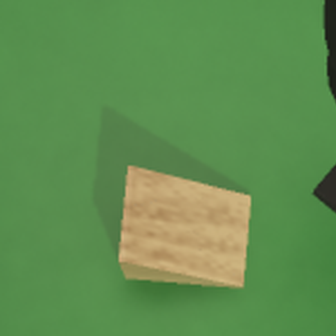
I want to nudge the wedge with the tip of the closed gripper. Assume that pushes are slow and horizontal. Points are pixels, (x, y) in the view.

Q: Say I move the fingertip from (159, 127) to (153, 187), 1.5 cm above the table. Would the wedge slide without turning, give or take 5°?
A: No.

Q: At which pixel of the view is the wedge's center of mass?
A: (171, 230)

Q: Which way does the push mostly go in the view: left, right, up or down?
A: down
